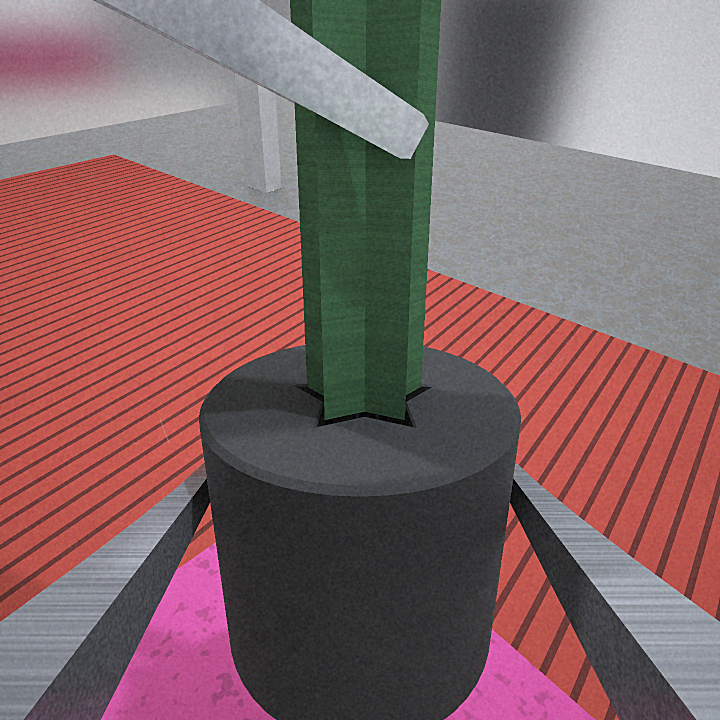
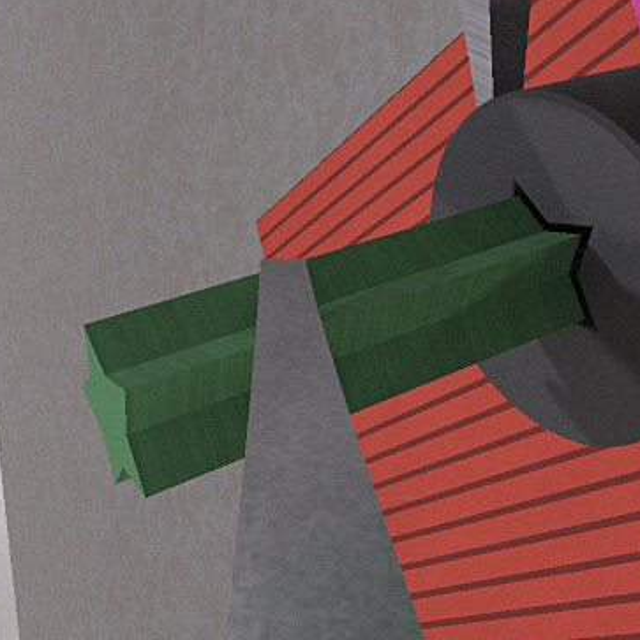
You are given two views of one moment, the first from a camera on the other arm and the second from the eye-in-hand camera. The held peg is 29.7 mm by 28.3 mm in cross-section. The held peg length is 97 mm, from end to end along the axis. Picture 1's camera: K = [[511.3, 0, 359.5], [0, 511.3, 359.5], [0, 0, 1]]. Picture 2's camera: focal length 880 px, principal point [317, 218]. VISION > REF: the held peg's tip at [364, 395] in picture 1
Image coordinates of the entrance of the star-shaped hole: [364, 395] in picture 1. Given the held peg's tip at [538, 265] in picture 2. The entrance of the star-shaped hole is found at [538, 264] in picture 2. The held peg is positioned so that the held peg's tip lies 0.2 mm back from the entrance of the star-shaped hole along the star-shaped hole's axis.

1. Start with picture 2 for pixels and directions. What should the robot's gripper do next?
It's lined up and straight, so slide it straight in.
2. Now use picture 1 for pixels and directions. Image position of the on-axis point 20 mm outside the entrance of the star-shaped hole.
[364, 320]
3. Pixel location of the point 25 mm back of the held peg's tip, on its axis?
[364, 298]
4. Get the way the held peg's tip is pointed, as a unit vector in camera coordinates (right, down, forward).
[0.00, 0.92, 0.39]
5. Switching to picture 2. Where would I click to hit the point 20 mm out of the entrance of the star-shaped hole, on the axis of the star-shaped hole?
[467, 289]
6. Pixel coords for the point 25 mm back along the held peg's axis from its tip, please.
[448, 296]
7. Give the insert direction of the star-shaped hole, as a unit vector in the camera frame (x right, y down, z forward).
[0.85, -0.23, 0.48]
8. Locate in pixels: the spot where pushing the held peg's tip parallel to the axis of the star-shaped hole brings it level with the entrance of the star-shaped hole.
[538, 264]
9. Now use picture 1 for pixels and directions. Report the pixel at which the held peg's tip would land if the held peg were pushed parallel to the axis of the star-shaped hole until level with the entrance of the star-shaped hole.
[364, 395]
